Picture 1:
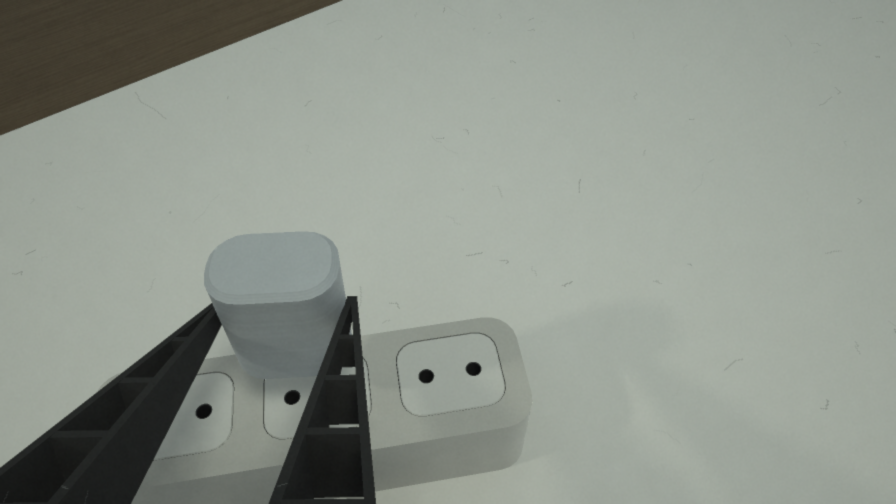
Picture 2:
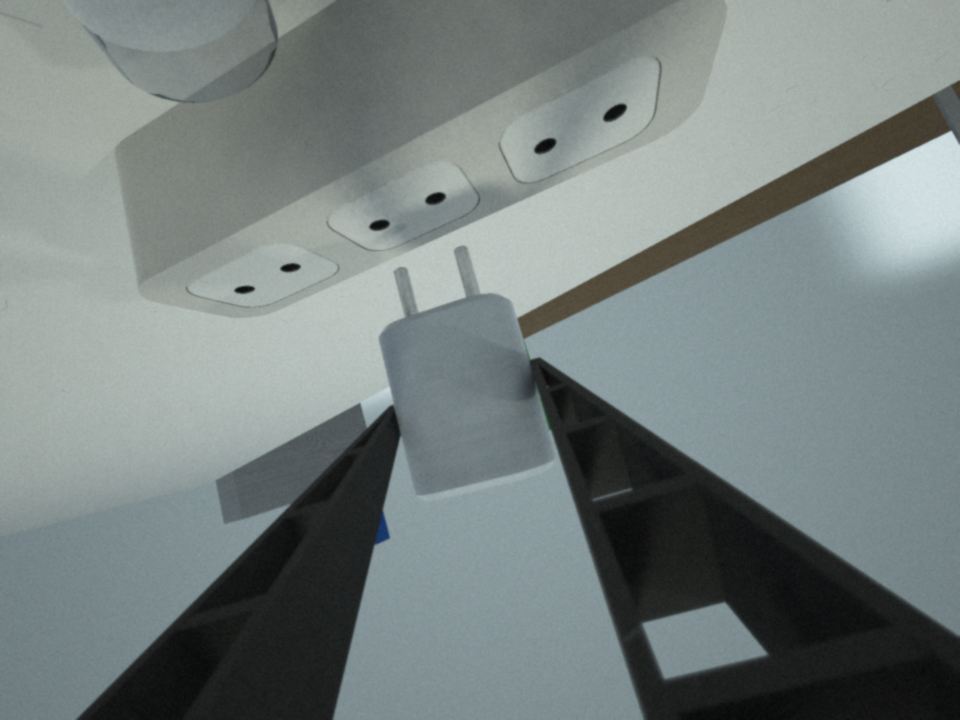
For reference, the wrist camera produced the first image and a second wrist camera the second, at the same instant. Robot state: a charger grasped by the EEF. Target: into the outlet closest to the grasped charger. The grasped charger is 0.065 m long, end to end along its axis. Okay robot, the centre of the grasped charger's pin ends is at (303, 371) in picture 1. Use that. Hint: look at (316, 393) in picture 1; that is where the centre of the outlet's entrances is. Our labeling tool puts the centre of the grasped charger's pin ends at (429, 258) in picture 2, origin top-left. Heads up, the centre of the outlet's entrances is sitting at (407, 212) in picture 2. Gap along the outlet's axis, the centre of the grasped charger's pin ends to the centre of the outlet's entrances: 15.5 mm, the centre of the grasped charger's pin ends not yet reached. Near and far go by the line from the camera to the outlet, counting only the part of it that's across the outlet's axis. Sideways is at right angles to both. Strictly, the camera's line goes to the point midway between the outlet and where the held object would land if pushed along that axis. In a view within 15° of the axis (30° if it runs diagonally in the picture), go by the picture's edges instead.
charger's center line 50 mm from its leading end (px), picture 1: (280, 292)
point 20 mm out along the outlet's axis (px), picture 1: (307, 368)
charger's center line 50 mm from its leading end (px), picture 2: (473, 426)
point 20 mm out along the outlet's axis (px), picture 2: (425, 274)
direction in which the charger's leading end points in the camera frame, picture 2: [-0.26, -0.96, 0.14]
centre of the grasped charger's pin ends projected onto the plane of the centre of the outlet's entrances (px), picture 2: (415, 211)
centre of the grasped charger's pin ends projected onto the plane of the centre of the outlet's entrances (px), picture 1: (311, 390)
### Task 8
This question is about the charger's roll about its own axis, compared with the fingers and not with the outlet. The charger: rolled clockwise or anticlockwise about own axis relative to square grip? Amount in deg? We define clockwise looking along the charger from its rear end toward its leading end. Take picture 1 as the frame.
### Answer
anticlockwise, 4°
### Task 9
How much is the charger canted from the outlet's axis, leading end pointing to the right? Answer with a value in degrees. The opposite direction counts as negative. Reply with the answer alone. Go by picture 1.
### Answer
-3
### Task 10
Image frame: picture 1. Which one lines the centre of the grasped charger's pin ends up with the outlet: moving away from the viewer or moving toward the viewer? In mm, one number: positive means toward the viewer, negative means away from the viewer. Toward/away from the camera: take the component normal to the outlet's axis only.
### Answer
+2.3
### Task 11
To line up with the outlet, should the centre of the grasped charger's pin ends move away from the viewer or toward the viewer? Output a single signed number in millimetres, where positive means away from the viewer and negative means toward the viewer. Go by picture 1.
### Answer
-2.3
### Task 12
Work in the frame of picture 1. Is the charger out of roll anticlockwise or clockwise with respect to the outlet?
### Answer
clockwise
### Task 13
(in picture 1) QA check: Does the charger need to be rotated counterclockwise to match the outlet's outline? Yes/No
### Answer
Yes
